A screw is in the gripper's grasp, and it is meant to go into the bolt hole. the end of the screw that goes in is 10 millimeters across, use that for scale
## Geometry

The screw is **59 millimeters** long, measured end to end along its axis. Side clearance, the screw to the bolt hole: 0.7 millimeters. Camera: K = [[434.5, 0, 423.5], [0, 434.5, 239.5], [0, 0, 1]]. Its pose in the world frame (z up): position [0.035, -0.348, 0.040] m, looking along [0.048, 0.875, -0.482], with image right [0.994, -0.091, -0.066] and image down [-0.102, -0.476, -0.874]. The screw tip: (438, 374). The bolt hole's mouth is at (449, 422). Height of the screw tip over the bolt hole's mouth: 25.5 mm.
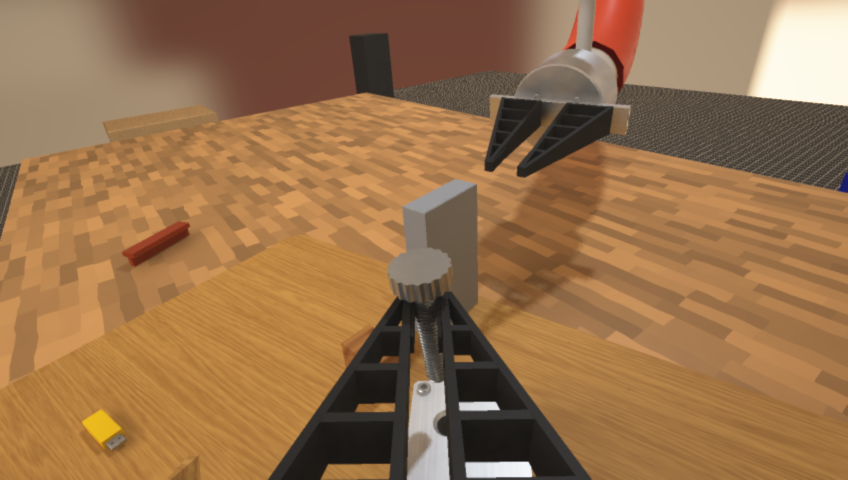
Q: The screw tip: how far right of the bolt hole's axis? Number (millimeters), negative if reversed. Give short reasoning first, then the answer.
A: Lower end at (438, 374), bolt hole at (449, 422)
Gap along the axis ≈ 25.5 mm
Pushed straight in, it lands at (440, 414)
Its miss has a component of 7.7 px left
Scale that way ≈ 2.17 px/mm
Offset = 7.7 / 2.17 = 3.5 mm
Answer: -3.5
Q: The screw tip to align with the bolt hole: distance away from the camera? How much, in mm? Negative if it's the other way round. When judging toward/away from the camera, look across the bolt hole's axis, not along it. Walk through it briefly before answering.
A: Lower end at (438, 374), bolt hole at (449, 422)
Gap along the axis ≈ 25.5 mm
Pushed straight in, it lands at (440, 414)
Its miss has a component of 9.0 px farther from the camera
Scale that way ≈ 1.83 px/mm
Offset = 9.0 / 1.83 = 4.9 mm
Answer: -4.9
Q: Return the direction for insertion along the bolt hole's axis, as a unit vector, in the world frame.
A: [0.00, 0.00, -1.00]
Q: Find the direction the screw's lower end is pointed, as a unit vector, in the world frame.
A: [0.07, 0.04, -1.00]
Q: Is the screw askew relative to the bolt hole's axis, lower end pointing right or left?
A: Right
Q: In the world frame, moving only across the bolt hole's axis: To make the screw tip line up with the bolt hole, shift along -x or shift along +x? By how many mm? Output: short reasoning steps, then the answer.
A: Move right ≈ 3.6 mm, along [1.00, -0.08, 0.00]
Move farther from the camera ≈ -4.9 mm, along [0.08, 1.00, 0.00]
x: 3.6 × 1.0 + -4.9 × 0.08 = 3.2 mm
Answer: +x, 3.2 mm
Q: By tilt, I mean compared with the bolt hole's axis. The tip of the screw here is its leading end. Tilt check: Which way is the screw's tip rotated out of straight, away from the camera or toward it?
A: The tip is rotated 3° away from the camera.
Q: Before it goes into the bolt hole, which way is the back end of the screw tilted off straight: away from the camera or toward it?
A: The back end is tilted 3° toward the camera.
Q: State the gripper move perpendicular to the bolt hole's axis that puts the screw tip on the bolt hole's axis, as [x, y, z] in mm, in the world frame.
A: [3.2, -5.2, 0.0]
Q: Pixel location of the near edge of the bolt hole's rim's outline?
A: (449, 433)
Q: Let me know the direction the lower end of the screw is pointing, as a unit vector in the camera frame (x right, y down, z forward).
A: [0.14, 0.85, 0.52]
